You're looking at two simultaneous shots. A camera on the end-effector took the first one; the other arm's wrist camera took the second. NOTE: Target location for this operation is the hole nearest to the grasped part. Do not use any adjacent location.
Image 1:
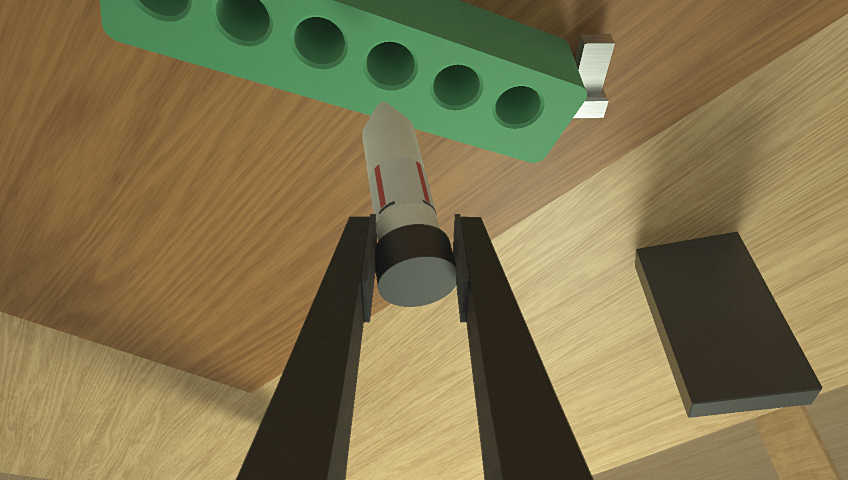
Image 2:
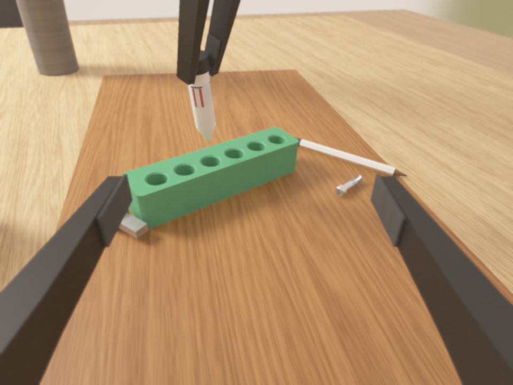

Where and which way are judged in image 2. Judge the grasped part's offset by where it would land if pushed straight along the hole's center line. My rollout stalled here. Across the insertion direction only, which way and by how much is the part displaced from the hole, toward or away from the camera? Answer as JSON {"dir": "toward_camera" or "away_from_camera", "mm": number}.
{"dir": "away_from_camera", "mm": 3.6}
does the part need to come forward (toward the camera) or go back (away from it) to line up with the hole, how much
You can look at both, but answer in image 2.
forward, 3.6 mm
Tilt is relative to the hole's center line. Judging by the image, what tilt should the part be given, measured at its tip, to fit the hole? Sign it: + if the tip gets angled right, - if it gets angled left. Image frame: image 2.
-6°
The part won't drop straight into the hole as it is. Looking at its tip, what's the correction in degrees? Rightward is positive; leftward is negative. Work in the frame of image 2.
-6°
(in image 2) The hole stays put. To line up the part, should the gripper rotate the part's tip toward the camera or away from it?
Rotate the tip 7° toward the camera.
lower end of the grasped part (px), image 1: [383, 107]
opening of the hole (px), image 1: [390, 66]
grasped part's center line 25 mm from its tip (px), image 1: [393, 160]
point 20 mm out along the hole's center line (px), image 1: [388, 103]
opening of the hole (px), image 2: [210, 160]
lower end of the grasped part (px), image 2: [208, 139]
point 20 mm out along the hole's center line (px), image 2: [209, 138]
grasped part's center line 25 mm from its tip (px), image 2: [203, 111]
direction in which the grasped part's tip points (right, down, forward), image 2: [0.04, 0.71, 0.70]
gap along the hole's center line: 17.2 mm
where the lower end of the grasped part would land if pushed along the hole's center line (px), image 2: [209, 158]
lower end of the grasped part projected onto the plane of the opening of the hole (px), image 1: [384, 75]
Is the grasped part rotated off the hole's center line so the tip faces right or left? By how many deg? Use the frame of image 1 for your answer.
left, 9 deg
